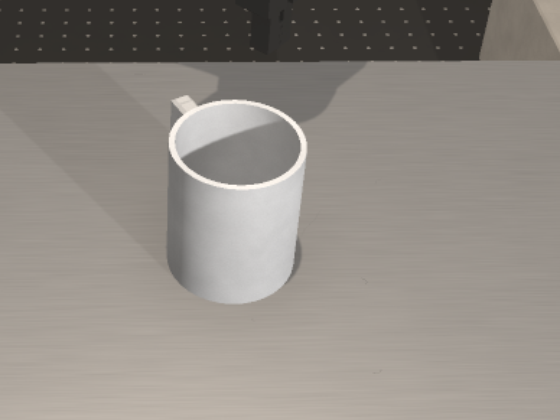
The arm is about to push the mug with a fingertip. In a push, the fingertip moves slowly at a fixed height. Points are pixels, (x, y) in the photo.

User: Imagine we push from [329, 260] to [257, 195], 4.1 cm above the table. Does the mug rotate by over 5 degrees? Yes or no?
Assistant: Yes
